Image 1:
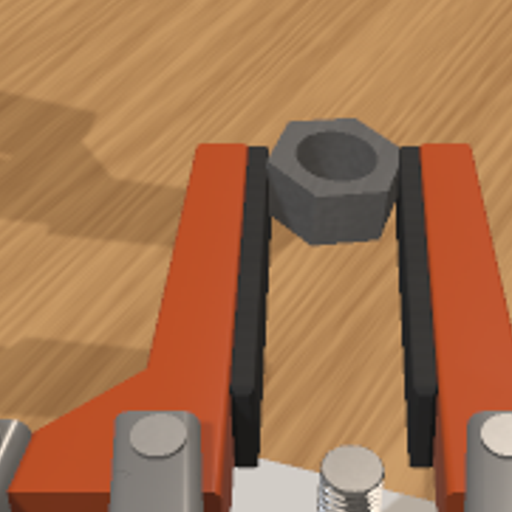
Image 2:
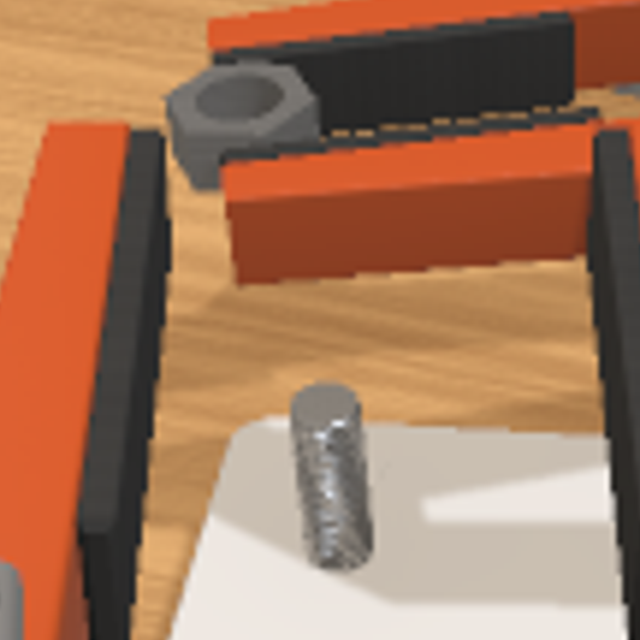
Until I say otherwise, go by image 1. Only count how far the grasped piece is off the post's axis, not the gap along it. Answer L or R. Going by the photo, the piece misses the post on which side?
L
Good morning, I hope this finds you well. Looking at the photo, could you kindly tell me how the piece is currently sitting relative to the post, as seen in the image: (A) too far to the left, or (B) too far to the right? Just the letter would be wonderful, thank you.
A
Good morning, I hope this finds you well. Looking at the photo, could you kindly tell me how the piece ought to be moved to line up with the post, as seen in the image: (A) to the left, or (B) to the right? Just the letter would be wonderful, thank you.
B
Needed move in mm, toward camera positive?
4.7 mm
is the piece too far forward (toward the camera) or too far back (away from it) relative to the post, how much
too far back, 4.7 mm
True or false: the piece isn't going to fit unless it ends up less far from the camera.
True
